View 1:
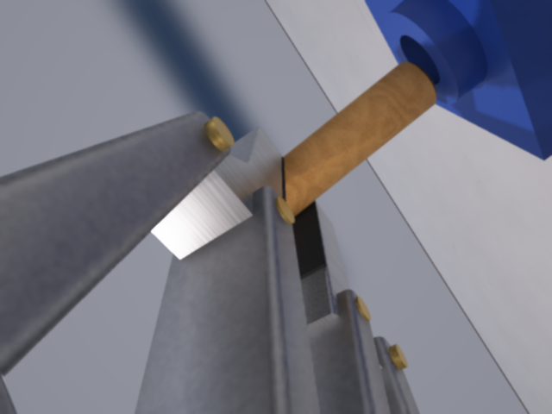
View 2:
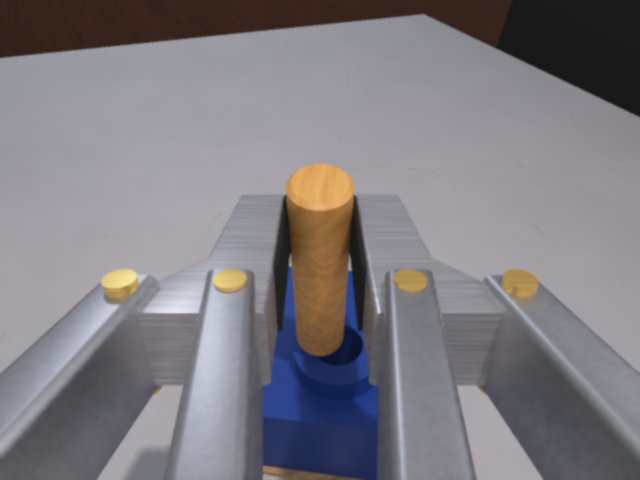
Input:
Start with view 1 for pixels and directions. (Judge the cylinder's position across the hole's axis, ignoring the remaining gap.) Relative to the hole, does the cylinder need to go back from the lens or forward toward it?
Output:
Forward toward the lens, 3.3 mm.
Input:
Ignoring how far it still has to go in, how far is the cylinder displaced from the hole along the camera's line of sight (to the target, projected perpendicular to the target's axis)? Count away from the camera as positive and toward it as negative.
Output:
+3.3 mm
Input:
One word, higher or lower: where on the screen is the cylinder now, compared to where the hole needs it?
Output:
lower
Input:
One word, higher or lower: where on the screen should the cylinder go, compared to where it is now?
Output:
higher
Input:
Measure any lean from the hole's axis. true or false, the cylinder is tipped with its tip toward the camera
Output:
false
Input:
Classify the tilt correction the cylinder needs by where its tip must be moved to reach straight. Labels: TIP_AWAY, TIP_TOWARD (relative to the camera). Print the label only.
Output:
TIP_TOWARD
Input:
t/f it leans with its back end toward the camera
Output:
true
